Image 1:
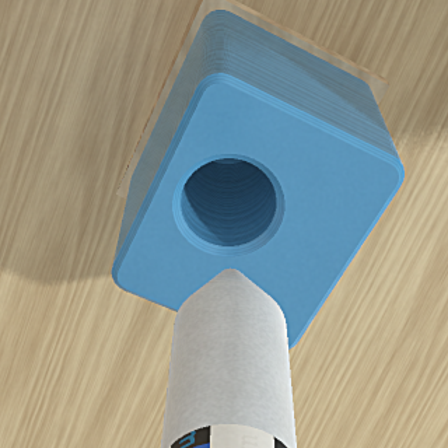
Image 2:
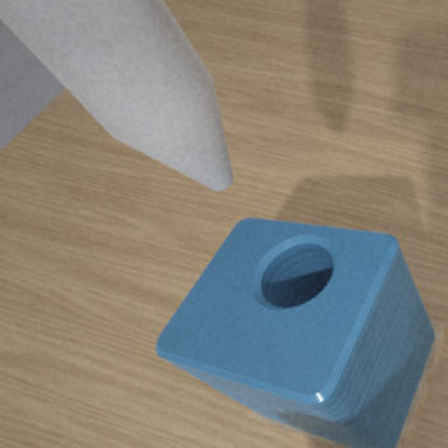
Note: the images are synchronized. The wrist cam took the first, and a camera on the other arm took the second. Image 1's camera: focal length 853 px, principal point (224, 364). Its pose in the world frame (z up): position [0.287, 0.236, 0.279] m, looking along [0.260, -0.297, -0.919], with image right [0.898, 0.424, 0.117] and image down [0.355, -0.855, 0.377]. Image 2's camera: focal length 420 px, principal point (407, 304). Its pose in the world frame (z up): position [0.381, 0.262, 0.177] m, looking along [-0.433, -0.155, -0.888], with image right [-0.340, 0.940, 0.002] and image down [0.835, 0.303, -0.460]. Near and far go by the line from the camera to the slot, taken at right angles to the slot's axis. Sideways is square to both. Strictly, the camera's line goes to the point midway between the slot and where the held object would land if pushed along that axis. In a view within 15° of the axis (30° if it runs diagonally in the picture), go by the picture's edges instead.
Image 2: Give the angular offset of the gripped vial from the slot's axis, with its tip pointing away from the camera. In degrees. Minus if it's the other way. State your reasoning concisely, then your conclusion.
If it were straight, the gripped vial would be seen about 61° from end-on
It's seen about 61° from end-on
Its tail end leans 61 - 61 = 0°
=> 0
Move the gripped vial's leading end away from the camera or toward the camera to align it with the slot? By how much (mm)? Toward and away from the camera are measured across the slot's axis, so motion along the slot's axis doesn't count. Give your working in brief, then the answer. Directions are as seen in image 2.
Image 2: tip at (223, 182), slot at (293, 270)
Image 1: tip at (230, 279), slot at (228, 207)
Let g be the gap along the axis, d the offset away from image 2's camera, and s the offset to the right in image 2
s ≈ -0.1 mm
In image 2 it looks 25.9 mm out along the axis: 0.73 g + 0.68 d = 25.9
In image 1 it looks 0.3 mm across the axis (right is positive): -0.86 d - 0.51 s = 0.3
Solving: g = 35.7 mm, d = -0.3 mm
=> Away, 0.3 mm
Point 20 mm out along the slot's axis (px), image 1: (228, 245)
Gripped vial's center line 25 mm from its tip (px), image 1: (229, 345)
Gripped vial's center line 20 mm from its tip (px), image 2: (162, 104)
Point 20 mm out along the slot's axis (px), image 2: (258, 226)
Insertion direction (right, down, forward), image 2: [0.25, 0.52, 0.82]
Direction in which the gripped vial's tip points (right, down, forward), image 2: [0.25, 0.53, 0.81]
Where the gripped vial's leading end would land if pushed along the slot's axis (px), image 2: (293, 271)
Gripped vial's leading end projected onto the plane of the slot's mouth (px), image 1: (229, 207)
